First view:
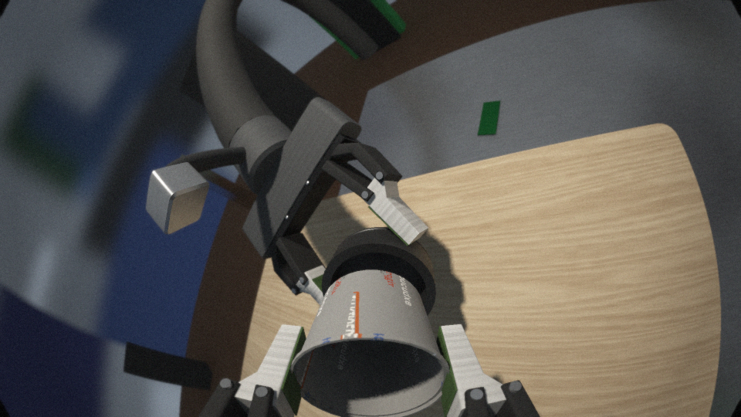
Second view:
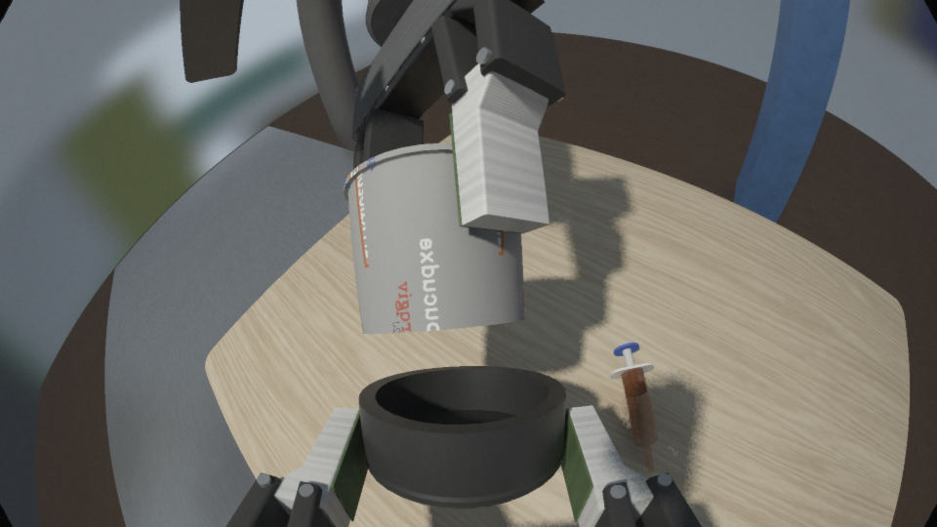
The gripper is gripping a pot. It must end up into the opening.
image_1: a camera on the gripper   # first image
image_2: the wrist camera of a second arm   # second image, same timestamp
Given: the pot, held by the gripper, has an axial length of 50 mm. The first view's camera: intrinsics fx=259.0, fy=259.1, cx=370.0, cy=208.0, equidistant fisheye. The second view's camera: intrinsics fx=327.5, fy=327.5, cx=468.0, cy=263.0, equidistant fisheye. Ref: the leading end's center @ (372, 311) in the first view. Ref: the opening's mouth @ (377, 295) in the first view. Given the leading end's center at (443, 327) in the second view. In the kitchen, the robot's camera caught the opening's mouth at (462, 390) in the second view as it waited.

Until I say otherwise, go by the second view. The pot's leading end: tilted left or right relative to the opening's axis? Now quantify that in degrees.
right, 3 degrees
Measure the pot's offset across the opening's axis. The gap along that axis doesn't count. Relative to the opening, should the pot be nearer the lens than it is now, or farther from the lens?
Farther
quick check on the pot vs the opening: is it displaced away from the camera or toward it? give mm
toward the camera, 4 mm
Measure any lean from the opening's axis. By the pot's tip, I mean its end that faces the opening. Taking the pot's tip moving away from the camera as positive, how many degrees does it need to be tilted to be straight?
6°
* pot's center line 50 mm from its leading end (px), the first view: (369, 389)
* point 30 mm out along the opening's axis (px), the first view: (370, 327)
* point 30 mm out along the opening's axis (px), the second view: (459, 308)
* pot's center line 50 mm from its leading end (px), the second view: (433, 188)
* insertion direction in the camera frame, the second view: [0.03, 1.00, -0.07]
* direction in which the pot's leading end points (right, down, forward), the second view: [0.09, 0.98, -0.16]
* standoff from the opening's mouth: 24 mm
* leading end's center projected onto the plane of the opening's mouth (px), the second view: (446, 393)
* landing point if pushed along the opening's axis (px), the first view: (377, 286)
